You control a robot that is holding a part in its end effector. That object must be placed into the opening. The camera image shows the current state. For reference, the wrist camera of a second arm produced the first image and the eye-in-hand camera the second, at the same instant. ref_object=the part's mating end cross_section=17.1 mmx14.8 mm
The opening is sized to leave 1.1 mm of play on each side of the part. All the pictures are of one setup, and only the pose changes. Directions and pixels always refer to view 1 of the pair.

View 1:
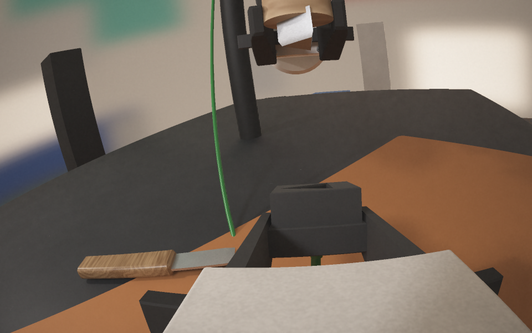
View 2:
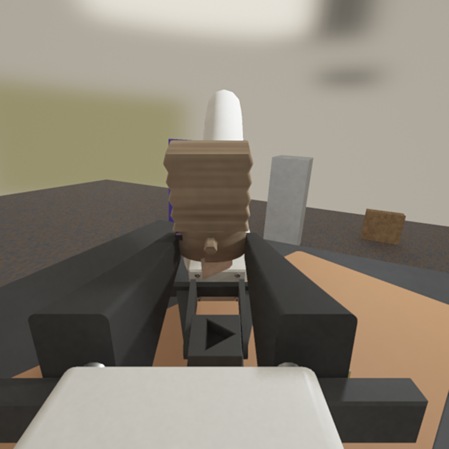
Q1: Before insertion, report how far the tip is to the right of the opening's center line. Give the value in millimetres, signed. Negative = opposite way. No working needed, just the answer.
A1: 0.0

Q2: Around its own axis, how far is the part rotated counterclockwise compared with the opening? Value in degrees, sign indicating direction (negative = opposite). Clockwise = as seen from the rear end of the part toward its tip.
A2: 0

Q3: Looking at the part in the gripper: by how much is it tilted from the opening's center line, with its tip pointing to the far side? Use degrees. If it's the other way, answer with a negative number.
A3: 0

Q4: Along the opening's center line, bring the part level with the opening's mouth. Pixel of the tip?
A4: (313,186)

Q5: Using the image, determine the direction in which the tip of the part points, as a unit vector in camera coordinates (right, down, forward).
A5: [0.07, 1.00, 0.01]

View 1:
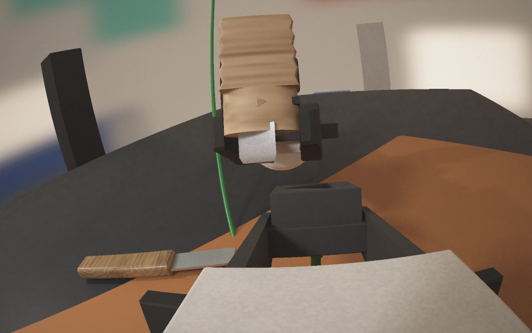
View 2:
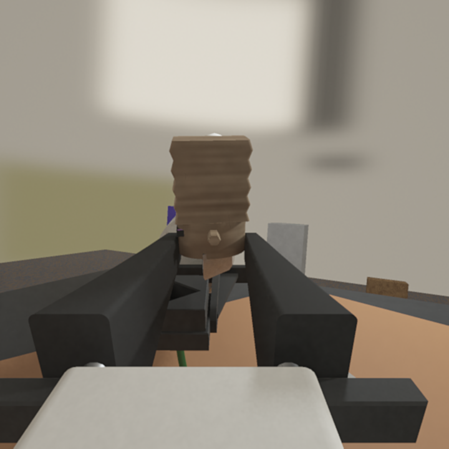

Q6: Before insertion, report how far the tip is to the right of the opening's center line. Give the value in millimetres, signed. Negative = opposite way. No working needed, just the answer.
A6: -19.5

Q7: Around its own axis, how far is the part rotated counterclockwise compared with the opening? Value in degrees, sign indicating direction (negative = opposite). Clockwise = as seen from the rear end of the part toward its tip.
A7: 7

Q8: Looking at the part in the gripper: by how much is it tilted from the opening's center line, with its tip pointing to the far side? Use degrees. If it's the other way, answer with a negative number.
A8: -3

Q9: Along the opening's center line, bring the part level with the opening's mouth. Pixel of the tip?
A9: (265,189)

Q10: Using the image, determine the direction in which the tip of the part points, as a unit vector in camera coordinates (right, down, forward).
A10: [0.06, 1.00, -0.05]
